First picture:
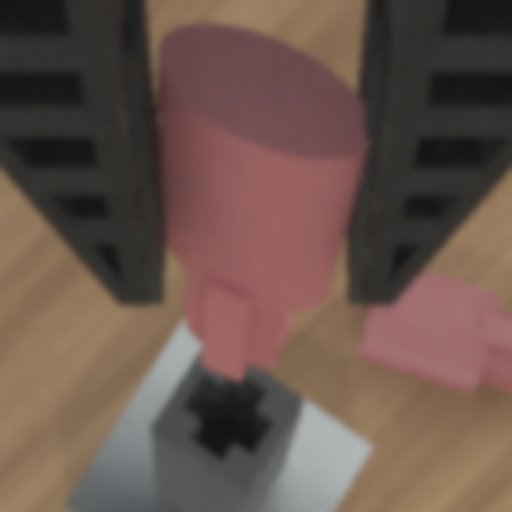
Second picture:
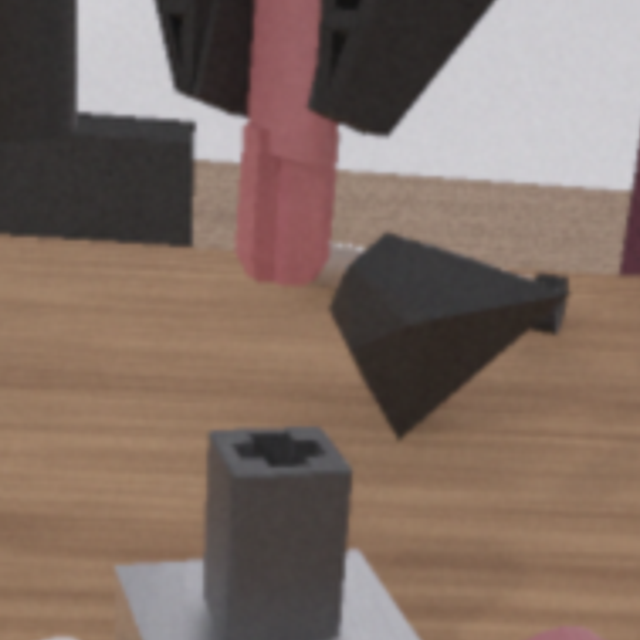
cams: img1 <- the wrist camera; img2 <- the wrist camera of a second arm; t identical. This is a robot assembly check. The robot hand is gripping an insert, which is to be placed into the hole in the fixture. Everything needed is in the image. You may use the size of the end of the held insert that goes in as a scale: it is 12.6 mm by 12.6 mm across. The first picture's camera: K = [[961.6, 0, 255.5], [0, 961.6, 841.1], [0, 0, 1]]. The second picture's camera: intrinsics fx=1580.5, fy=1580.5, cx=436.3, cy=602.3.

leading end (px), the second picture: [280, 278]
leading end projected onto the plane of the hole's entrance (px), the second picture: [271, 451]
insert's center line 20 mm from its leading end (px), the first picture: [247, 251]
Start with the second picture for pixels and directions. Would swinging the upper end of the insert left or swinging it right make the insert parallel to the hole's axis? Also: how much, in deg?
left, 1°
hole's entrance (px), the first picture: [228, 414]
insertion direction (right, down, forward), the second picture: [-0.10, 0.89, 0.45]
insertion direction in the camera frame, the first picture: [-0.08, -0.03, 1.00]
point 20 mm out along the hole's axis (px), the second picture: [286, 325]
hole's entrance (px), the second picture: [279, 449]
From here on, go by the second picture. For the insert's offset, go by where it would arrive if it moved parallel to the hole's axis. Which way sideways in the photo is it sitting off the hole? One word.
left
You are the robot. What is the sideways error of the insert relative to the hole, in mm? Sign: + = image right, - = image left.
-1 mm
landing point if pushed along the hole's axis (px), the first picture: [226, 423]
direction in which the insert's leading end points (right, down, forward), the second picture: [-0.12, 0.90, 0.42]
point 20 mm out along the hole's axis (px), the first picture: [235, 357]
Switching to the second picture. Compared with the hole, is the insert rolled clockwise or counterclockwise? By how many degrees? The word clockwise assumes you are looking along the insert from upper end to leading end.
counterclockwise, 11°
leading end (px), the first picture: [236, 342]
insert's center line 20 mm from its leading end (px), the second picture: [291, 138]
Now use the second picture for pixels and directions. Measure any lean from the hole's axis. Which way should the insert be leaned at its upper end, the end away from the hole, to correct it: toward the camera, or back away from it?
Toward the camera
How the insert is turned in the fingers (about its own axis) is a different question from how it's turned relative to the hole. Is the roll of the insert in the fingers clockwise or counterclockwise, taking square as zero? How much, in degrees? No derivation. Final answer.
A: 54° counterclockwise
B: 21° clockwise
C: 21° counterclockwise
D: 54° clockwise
B
